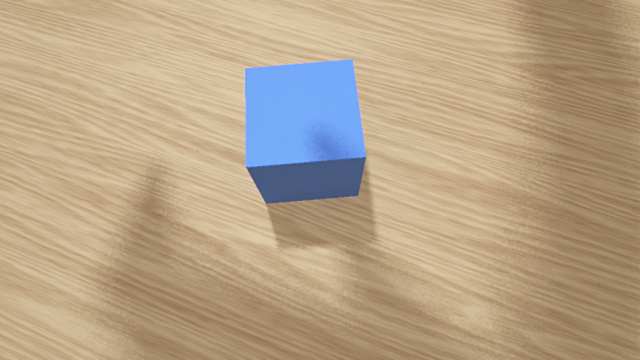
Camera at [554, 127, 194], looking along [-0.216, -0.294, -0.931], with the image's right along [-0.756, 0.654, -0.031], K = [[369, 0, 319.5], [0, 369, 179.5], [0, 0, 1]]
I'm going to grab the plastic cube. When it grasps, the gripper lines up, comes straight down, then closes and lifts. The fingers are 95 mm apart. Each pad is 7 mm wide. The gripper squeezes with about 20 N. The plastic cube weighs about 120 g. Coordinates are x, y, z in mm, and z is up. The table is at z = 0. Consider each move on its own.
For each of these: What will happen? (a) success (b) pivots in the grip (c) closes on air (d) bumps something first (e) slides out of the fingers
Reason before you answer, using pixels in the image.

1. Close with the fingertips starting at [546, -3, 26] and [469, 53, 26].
Open fingertips: [180, 113] and [358, 98]
Their height above the table: 26 mm
Way in: clear.
The fingers overlap it by 25 mm from their tips.
Width at the pads: 51 mm
Once gripped, the pads press on it about 5° from head-on.
Weight: about 120 g
Center of mass: [306, 137], 20 mm horizontally from the middle of where it's gripped
The pads can hold that.
Answer: a

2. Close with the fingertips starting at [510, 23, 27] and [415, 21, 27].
Open fingertips: [263, 106] and [389, 10]
Their height above the table: 27 mm
Way in: a finger hits the plastic cube at [248, 75].
Answer: d

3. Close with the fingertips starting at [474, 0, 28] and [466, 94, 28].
Open fingertips: [287, 42] and [420, 145]
Their height above the table: 28 mm
Way in: clear.
The fingers overlap it by 24 mm from their tips.
They meet a corner or a slope.
That's too steep for friction to hold.
Answer: e

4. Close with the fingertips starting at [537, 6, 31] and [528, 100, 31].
Open fingertips: [201, 110] and [335, 234]
Their height above the table: 31 mm
Way in: clear.
The fingers overlap it by 21 mm from their tips.
They meet a corner or a slope.
That's too steep for friction to hold.
Answer: e

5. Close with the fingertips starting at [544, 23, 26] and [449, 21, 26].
Open fingertips: [211, 144] and [346, 41]
Their height above the table: 26 mm
Way in: clear.
The fingers overlap it by 25 mm from their tips.
They meet a corner or a slope.
That's too steep for friction to hold.
Answer: e
